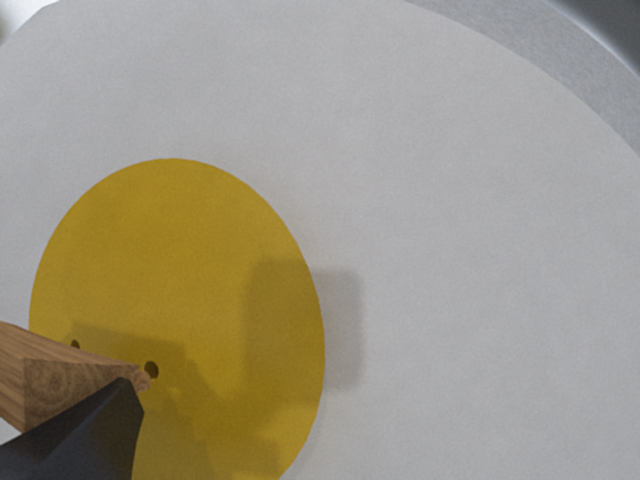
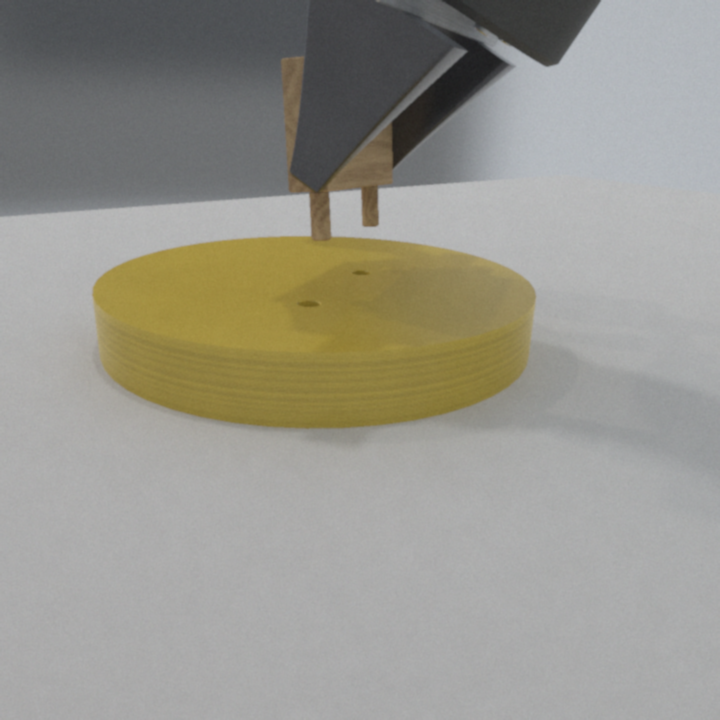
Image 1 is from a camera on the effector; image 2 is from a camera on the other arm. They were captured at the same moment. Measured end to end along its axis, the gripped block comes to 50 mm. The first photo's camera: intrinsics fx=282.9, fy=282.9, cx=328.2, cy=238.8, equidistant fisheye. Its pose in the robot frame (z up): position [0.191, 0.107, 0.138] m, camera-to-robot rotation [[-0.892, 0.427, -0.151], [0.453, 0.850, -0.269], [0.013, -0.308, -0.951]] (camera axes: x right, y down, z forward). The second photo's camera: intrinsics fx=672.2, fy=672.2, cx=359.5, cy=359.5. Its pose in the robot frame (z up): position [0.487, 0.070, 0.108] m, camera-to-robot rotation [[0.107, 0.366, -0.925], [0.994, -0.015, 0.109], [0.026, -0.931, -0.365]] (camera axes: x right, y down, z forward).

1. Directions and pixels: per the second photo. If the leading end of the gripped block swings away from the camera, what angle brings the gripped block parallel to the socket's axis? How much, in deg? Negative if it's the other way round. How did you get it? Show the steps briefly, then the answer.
If it were straight, the gripped block would be seen about 79° from end-on
It's seen about 84° from end-on
Its rear end leans 84 - 79 = 5° farther from the camera, so its leading end points closer to the camera
So: 5
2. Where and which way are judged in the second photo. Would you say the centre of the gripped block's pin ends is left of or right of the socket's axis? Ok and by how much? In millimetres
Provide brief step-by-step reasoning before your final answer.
Leading end at (348, 232), socket at (337, 286)
Gap along the axis ≈ 16.5 mm
Pushed straight in, it lands at (347, 281)
Its miss has a component of 9.9 px right
Scale that way ≈ 3.0 px/mm
Offset = 9.9 / 3.0 = 3.3 mm
So: right, 3.3 mm
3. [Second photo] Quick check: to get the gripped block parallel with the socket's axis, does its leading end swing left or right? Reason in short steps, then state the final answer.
Leading end at (348, 232)
20 mm back along its center line: (345, 169)
If it were straight, that would be at (349, 170)
The difference has a component of 3.5 px left
At about 3.13 px/mm, that's 3.5 / 3.13 = 1.1 mm
Its rear end leans asin(1.1 / 20) = 3° that way, so its leading end points right
So: left
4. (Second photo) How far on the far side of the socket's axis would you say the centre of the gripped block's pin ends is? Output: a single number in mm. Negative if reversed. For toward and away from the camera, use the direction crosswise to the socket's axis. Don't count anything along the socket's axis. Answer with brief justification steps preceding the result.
The second photo: leading end at (348, 232), socket at (337, 286)
The first photo: leading end at (92, 366), socket at (108, 358)
Let g be the gap along the axis, d the offset away from the second photo's camera, and s the offset to the right in the second photo
s ≈ 3.3 mm
In the second photo it looks 17.7 mm out along the axis: 0.96 g + 0.26 d = 17.7
In the first photo it looks 6.0 mm out along the axis: 0.69 g - 0.72 d - 0.11 s = 6.0
Solving: g = 16.5 mm, d = 7.0 mm
So: 7.0
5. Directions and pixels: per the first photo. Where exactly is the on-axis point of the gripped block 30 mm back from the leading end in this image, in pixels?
(22, 360)
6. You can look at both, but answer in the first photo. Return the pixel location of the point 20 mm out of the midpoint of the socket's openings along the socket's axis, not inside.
(71, 360)
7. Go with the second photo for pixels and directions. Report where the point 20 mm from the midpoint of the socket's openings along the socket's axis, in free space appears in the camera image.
(338, 225)
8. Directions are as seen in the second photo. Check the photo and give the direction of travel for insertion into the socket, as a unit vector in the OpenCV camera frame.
[-0.03, 0.93, 0.37]
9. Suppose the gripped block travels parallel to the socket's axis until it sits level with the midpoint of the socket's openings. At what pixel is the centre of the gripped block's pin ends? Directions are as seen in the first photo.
(122, 363)
